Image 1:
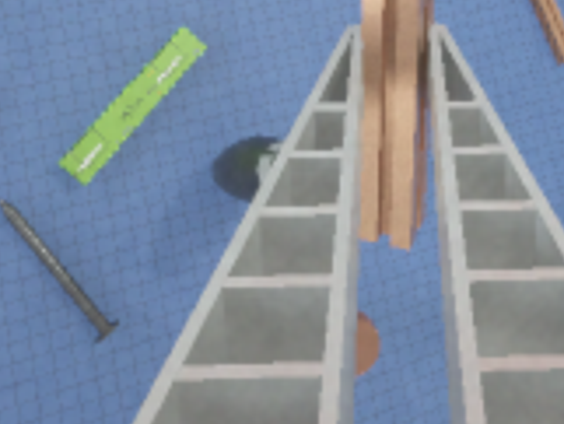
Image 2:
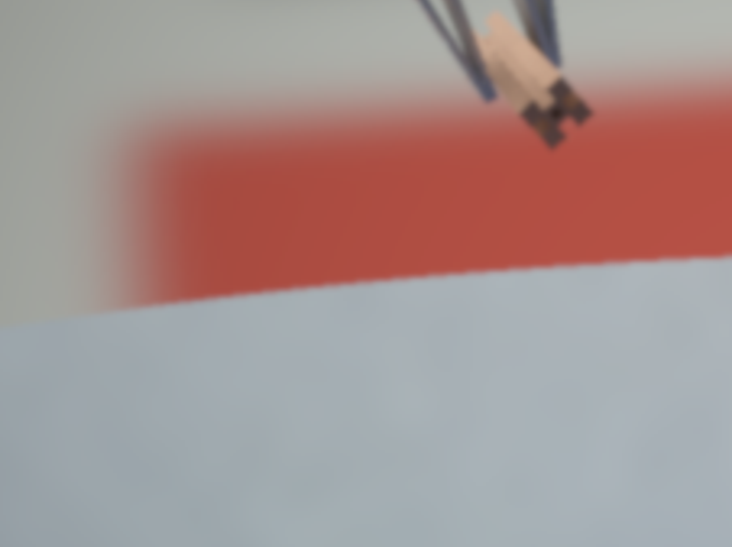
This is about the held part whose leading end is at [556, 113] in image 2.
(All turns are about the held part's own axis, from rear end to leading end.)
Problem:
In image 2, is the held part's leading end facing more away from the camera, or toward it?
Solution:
Toward
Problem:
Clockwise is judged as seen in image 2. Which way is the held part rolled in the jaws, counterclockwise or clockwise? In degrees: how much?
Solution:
Counterclockwise, 18 degrees
